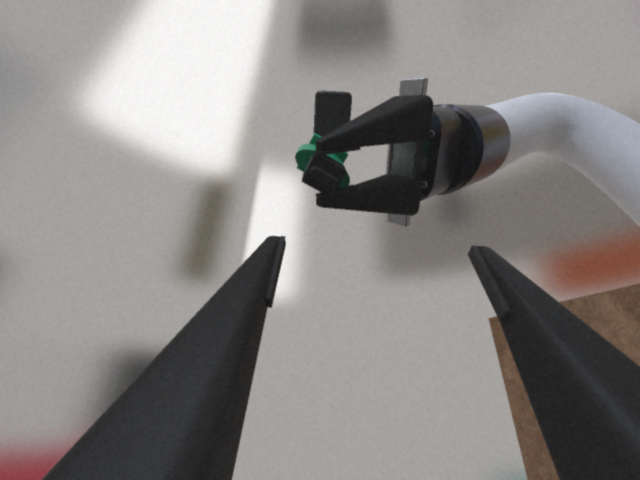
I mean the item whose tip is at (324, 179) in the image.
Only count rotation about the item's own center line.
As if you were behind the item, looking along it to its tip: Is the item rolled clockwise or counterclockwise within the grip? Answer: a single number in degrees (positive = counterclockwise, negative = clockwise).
+29.4

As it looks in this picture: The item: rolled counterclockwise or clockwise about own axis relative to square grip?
clockwise
